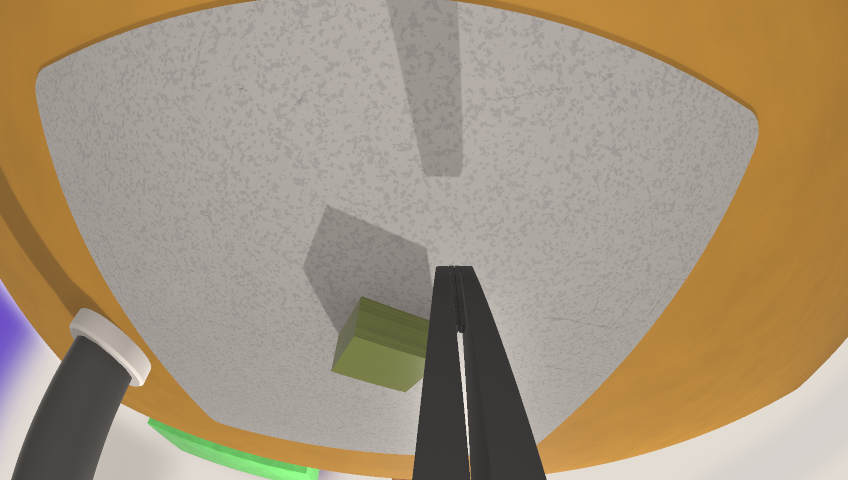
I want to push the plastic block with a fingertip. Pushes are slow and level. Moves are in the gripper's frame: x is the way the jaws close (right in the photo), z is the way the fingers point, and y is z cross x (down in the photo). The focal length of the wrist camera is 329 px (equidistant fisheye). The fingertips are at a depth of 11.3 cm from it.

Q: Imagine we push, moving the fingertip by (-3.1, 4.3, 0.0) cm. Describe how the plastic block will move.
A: It slides, and turns counterclockwise by about 25° (seen from above).
